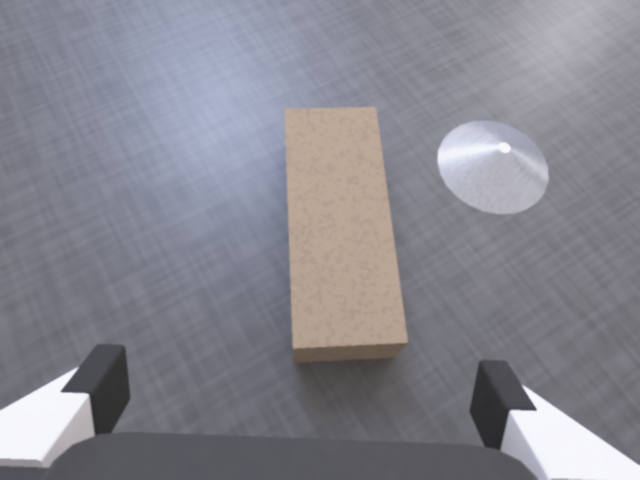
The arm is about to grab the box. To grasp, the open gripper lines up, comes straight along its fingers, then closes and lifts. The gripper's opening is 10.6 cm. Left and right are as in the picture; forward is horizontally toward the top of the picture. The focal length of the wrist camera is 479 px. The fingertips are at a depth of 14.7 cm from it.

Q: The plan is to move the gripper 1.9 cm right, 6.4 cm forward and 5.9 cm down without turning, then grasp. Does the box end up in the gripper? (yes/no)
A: yes

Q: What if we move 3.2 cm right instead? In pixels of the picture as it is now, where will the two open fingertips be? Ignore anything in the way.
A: [234, 373] and [574, 387]

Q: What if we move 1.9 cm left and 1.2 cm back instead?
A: [56, 412] and [415, 426]

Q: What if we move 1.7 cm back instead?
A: [119, 431] and [481, 445]
